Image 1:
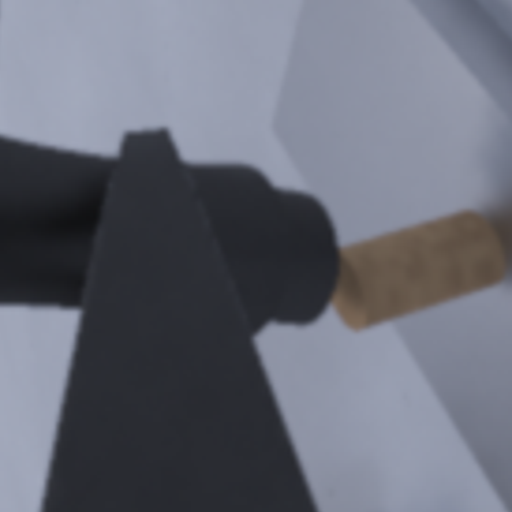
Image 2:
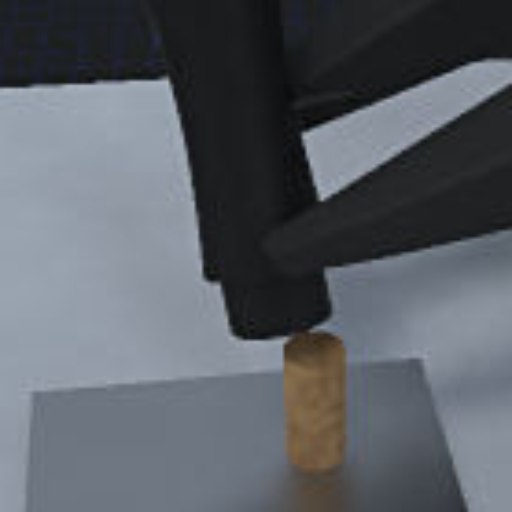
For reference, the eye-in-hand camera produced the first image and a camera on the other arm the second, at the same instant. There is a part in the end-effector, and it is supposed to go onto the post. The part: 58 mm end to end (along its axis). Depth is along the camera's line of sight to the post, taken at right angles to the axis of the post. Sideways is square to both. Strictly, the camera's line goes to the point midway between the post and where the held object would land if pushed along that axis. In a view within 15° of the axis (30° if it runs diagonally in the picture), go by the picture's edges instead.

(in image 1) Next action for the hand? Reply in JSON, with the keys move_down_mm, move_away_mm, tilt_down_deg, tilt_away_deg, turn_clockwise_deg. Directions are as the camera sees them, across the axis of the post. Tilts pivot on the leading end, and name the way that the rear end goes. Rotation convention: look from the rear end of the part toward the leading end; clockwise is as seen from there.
{"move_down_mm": 5.3, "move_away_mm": -0.3, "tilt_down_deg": 17, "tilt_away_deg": 16, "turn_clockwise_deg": 0}
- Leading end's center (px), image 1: (300, 257)
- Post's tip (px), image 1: (343, 290)
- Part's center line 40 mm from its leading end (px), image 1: (33, 223)
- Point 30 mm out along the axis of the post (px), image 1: (135, 356)
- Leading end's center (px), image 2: (282, 323)
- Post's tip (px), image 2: (314, 349)
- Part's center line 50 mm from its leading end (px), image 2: (215, 11)
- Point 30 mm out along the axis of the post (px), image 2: (311, 190)
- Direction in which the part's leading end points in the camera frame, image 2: [0.20, 0.94, 0.26]
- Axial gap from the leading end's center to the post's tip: 4 mm
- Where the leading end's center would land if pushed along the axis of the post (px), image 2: (282, 344)
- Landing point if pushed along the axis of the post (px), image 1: (327, 248)
